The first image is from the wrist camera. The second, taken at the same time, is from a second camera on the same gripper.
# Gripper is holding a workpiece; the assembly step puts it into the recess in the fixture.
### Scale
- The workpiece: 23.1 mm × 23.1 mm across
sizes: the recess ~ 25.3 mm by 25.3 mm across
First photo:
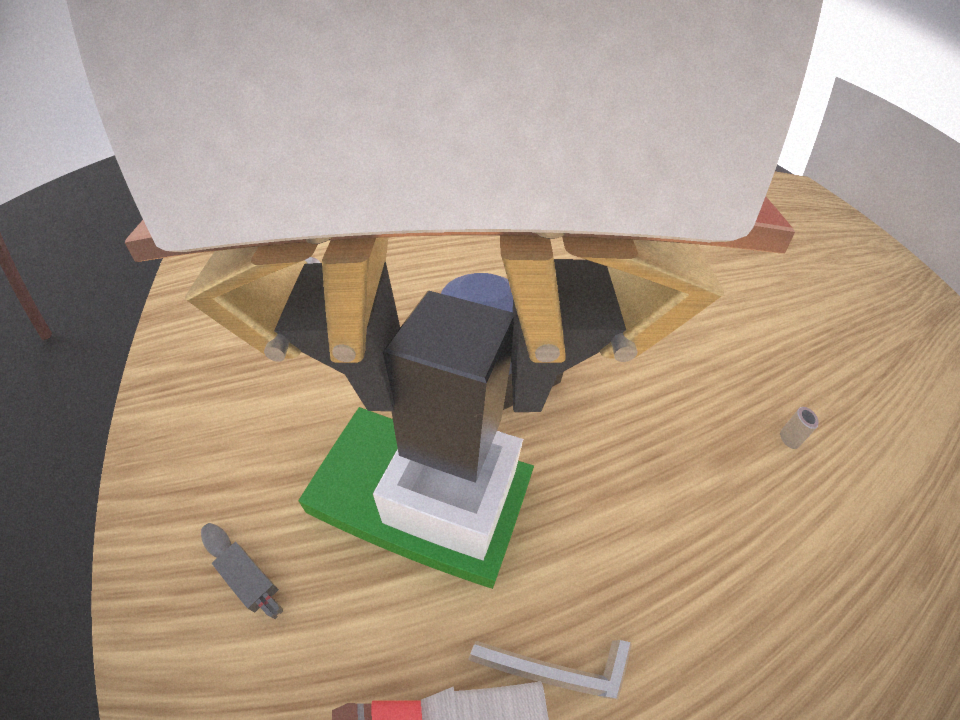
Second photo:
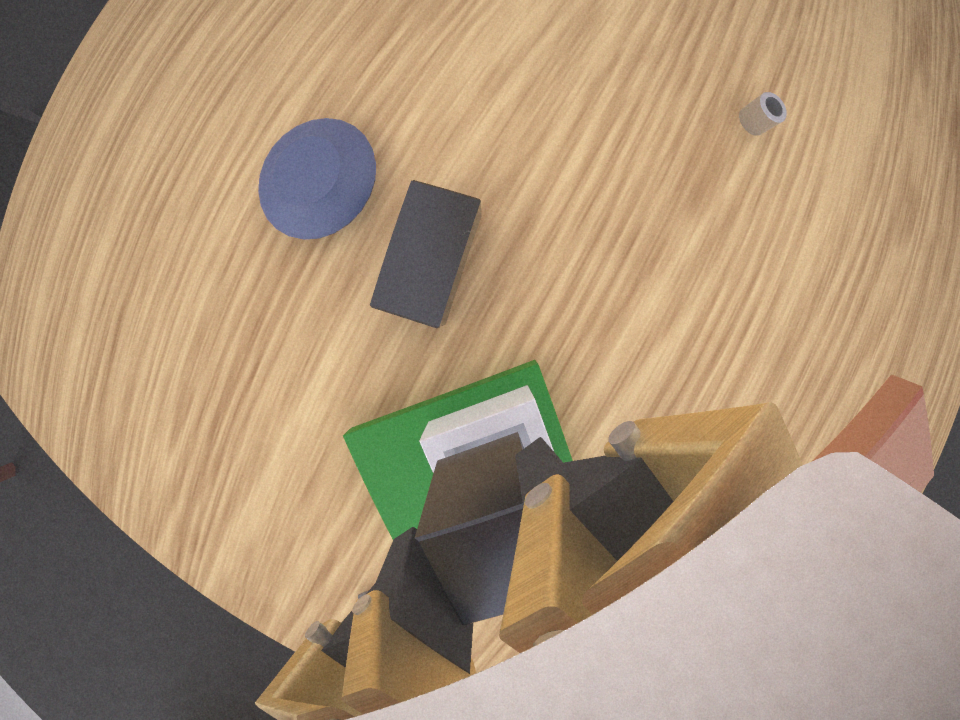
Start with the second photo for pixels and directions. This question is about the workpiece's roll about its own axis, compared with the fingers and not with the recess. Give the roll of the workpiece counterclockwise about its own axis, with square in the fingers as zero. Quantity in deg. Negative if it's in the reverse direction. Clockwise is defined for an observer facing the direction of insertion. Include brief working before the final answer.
Across its leading end, its midline runs from (455, 494) to (529, 469)
Square in the fingers, that would run from (462, 504) to (523, 458)
So it's rolled about 18° clockwise
Answer: -18

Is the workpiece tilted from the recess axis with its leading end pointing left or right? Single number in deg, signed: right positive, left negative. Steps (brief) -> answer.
Leading end at (492, 482)
30 mm back along its center line: (494, 537)
If it were straight, that would be at (494, 536)
The difference has a component of 0.2 px right
At about 4.75 px/mm, that's 0.2 / 4.75 = 0.0 mm
Its tail end leans asin(0.0 / 30) = 0° that way
Answer: 0

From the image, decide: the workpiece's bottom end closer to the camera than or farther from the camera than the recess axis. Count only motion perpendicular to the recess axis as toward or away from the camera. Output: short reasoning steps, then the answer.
The second photo: leading end at (492, 482), recess at (498, 474)
The first photo: leading end at (451, 438), recess at (451, 465)
Let g be the gap along the axis, d the offset away from the second photo's camera, and s the offset to the right in the second photo
s ≈ -1.8 mm
In the second photo it looks 2.0 mm out along the axis: 0.38 g + 0.93 d + 0.02 s = 2.0
In the first photo it looks 7.9 mm out along the axis: 0.51 g - 0.68 d - 0.53 s = 7.9
Solving: g = 10.7 mm, d = -2.2 mm
Answer: closer

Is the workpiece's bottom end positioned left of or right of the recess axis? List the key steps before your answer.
Leading end at (492, 482), recess at (498, 474)
Gap along the axis ≈ 10.7 mm
Pushed straight in, it lands at (491, 468)
Its miss has a component of 5.9 px left
Scale that way ≈ 3.35 px/mm
Offset = 5.9 / 3.35 = 1.8 mm
Answer: left
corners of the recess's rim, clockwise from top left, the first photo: (429, 422), (502, 446), (476, 513), (396, 485)
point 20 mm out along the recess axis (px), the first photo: (452, 428)
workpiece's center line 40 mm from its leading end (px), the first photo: (453, 338)
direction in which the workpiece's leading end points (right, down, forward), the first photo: [-0.07, 0.71, 0.70]
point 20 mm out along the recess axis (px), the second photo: (500, 503)
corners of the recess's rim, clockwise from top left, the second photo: (443, 451), (523, 422), (550, 495), (474, 522)
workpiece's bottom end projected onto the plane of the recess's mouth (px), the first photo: (451, 458)
